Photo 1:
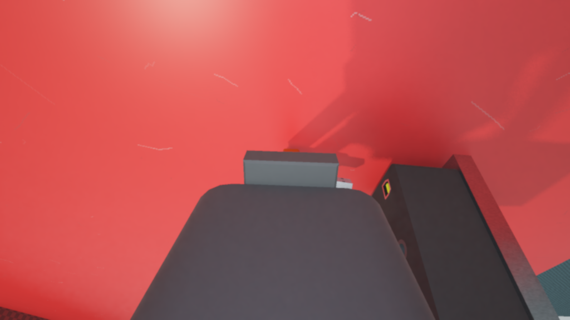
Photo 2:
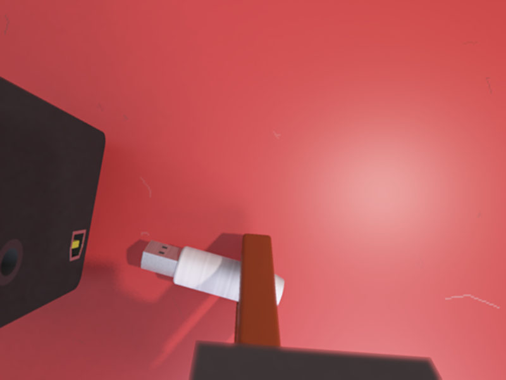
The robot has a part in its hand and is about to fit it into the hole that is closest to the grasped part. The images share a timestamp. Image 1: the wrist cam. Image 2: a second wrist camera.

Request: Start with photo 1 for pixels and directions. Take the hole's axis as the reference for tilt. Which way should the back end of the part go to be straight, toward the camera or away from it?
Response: Away from the camera, by 5.5°.
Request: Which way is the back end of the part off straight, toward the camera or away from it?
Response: Toward the camera, by 5.5°.
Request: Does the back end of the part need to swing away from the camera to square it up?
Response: Yes
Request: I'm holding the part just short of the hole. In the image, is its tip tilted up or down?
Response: Down
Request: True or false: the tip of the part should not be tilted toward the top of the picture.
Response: False
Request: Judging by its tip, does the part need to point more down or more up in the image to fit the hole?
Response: up
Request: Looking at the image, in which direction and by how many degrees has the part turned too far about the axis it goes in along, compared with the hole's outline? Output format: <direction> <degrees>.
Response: counterclockwise 24.0
